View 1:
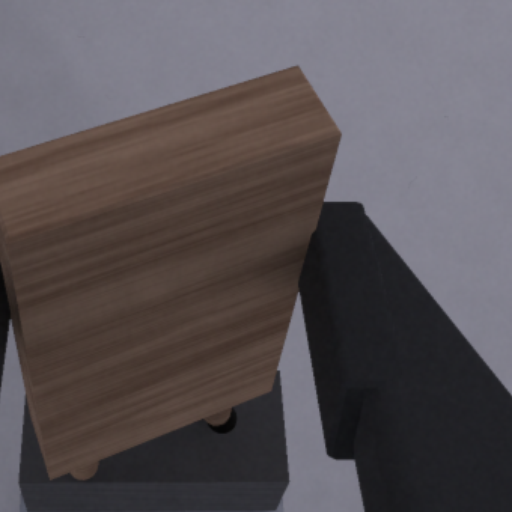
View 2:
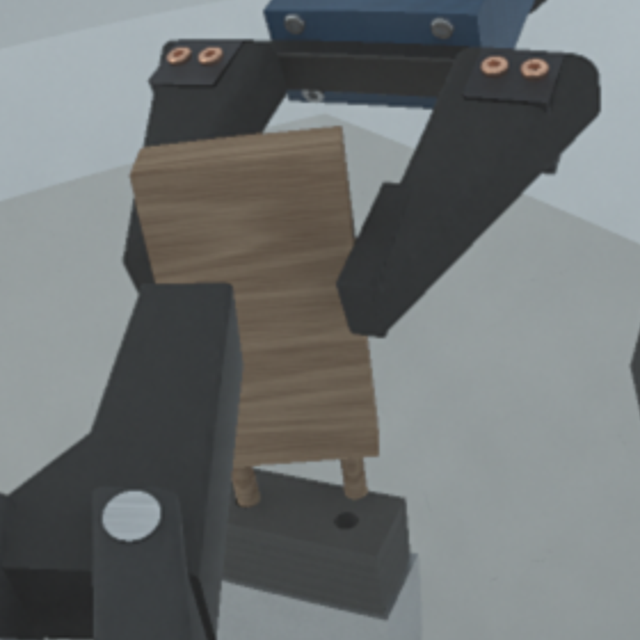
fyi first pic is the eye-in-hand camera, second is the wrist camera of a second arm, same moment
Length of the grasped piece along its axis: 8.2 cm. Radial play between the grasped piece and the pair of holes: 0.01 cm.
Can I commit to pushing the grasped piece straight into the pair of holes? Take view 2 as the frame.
No. Tilt the grasped piece's tail end 2 degrees to the far side, pivoting on its leading end. Twist it 21 degrees clockwise, as seen from its tail end. Shift the grasped piece 2.0 mm left and 2.8 mm to the near side. Then push it straight in.
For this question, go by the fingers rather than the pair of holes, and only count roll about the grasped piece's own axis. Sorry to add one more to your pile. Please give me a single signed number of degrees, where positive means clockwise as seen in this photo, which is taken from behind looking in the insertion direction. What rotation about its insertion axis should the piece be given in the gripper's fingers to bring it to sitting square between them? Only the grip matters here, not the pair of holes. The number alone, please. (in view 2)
21
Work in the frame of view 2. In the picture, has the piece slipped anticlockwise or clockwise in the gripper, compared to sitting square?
anticlockwise
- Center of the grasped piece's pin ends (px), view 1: (150, 437)
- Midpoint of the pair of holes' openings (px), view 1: (151, 418)
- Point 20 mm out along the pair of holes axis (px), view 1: (154, 374)
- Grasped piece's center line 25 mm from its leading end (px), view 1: (153, 375)
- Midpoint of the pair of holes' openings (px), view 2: (295, 510)
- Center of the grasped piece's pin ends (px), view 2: (302, 496)
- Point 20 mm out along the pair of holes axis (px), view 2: (282, 437)
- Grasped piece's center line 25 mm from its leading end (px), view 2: (285, 408)
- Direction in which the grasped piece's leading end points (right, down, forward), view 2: [0.10, 0.78, 0.62]
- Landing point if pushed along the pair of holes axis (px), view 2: (303, 499)
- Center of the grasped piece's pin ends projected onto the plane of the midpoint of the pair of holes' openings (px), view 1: (150, 439)
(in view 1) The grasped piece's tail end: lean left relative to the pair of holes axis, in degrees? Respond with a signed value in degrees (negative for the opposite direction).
0
